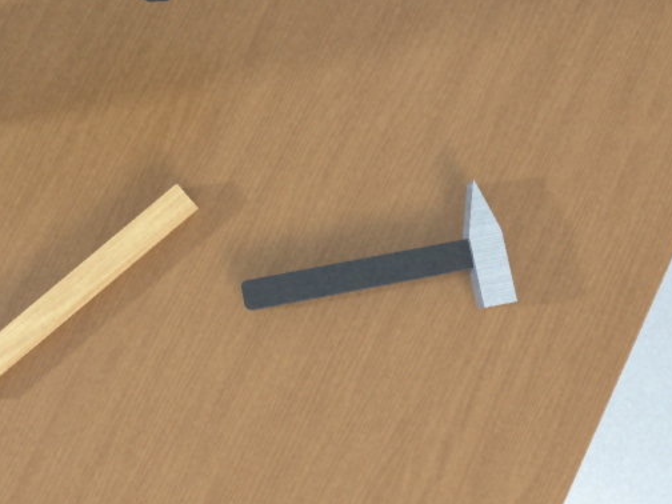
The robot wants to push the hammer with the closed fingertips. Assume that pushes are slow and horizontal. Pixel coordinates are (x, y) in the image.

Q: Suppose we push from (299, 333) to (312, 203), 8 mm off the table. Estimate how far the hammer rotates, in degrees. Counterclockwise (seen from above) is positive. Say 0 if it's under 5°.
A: -37

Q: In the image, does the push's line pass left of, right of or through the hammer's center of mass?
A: Left of it

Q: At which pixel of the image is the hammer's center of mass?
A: (472, 257)

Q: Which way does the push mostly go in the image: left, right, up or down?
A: up
